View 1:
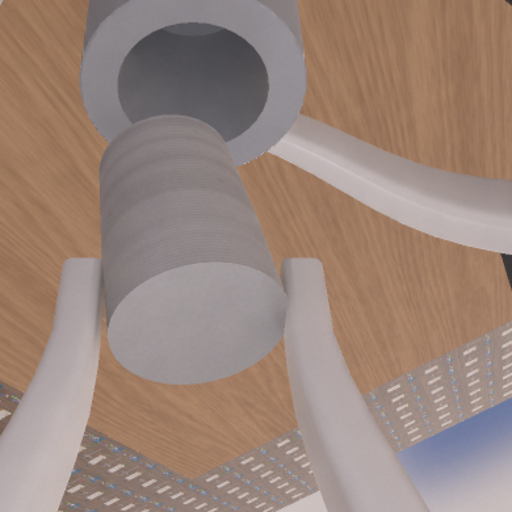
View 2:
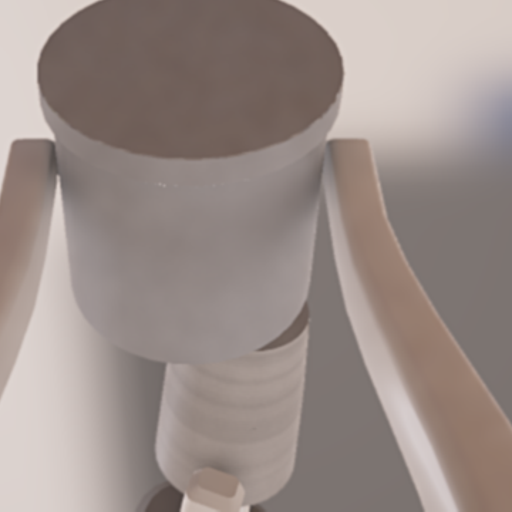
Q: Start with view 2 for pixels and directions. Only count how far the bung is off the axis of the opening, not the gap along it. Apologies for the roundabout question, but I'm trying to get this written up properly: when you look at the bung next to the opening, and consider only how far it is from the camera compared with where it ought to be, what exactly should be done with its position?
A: Move it closer to the camera

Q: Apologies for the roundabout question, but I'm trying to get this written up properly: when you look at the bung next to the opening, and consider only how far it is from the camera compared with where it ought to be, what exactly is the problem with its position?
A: It's too far from the camera

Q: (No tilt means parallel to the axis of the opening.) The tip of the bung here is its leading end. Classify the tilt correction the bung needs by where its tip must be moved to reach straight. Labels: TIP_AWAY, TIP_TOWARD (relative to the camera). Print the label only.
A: TIP_TOWARD

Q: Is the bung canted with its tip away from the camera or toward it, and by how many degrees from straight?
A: Tip away from the camera, 8.5°

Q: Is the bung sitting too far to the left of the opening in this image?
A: No

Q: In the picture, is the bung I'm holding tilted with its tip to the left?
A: No

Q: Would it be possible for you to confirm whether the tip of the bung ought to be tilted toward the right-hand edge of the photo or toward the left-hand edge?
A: It ought to be tilted toward the left-hand edge.
